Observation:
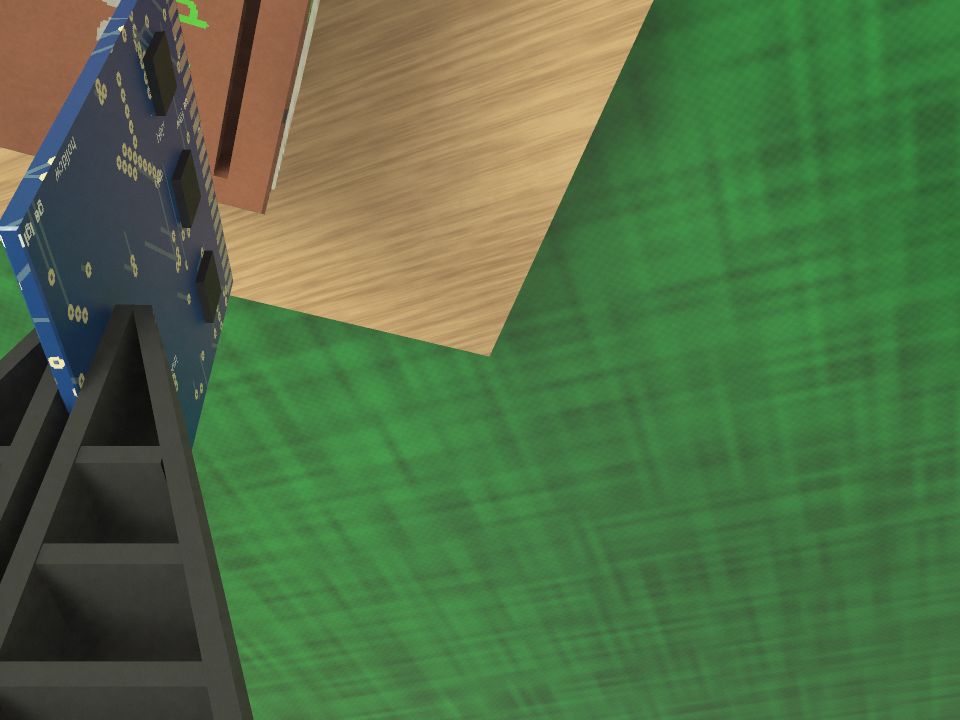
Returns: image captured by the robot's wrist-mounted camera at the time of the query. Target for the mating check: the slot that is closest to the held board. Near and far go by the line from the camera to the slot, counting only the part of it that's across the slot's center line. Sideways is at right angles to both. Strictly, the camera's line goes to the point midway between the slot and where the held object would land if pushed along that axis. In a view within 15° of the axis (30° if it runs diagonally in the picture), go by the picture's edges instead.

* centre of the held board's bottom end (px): (196, 133)
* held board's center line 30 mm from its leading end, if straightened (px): (137, 293)
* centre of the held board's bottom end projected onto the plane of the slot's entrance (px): (228, 48)
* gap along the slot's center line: 22 mm
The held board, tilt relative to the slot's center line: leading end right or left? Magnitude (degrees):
left, 1°
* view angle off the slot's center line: 30°
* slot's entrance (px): (244, 42)
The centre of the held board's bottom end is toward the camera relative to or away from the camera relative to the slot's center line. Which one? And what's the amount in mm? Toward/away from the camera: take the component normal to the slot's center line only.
away, 2 mm
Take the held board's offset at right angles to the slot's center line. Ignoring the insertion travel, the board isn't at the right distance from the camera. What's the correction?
Bring it closer to the camera.
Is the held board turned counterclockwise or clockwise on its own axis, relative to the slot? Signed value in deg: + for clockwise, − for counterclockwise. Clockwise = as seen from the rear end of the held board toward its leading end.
-18
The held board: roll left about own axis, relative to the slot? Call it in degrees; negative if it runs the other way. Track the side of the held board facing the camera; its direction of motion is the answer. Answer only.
18
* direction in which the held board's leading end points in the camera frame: [-0.03, -0.67, 0.74]
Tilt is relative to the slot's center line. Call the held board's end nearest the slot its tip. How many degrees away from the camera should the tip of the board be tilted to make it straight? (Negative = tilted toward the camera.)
-2°
